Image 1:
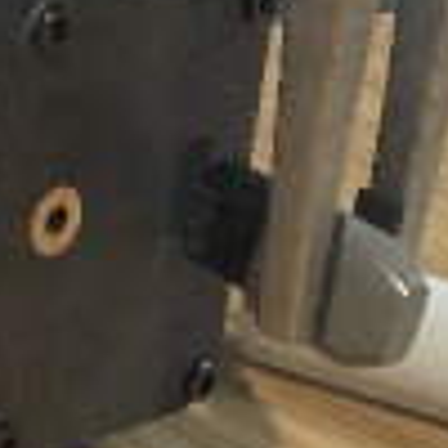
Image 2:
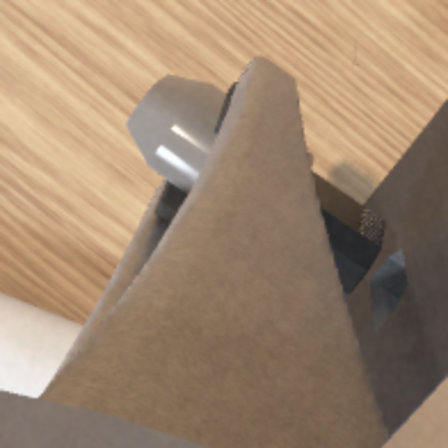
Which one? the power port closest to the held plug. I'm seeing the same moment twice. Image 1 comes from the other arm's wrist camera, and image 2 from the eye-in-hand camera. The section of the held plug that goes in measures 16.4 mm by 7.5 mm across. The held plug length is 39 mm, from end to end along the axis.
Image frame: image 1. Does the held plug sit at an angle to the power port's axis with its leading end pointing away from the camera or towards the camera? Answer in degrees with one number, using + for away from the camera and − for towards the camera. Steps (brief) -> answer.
Leading end at (204, 209)
30 mm back along its center line: (359, 298)
If it were straight, that would be at (362, 274)
The difference has a component of 7.7 px away from the camera
At about 3.63 px/mm, that's 7.7 / 3.63 = 2.1 mm
Its tail end leans asin(2.1 / 30) = 4° that way, so its leading end points towards the camera
Answer: -4
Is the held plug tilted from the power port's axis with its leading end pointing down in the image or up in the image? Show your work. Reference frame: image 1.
Leading end at (204, 209)
30 mm back along its center line: (359, 298)
If it were straight, that would be at (362, 274)
The difference has a component of 24.1 px down in the image
At about 7.02 px/mm, that's 24.1 / 7.02 = 3.4 mm
Its tail end leans asin(3.4 / 30) = 7° that way, so its leading end points up in the image
Answer: Up
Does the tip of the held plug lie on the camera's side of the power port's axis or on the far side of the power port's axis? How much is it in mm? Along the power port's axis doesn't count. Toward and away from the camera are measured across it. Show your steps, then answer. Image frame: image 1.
Image 1: leading end at (204, 209), power port at (189, 192)
Image 2: leading end at (369, 254), power port at (388, 286)
Let g be the gap along the axis, d the offset away from image 1's camera, and s the offset downward in image 1
s ≈ 1.7 mm
In image 1 it looks 3.0 mm out along the axis: 0.81 g + 0.59 d = 3.0
In image 2 it looks -2.4 mm across the axis (down is positive): 0.74 d - 0.68 s = -2.4
Solving: g = 4.9 mm, d = -1.7 mm
Answer: 1.7 mm to the camera's side
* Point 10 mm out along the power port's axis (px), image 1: (239, 212)
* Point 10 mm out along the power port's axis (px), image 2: (331, 250)
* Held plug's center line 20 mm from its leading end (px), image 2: (254, 175)
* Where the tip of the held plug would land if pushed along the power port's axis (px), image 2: (397, 272)
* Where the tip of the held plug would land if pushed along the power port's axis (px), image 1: (179, 199)
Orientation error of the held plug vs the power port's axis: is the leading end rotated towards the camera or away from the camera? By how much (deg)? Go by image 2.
8° towards
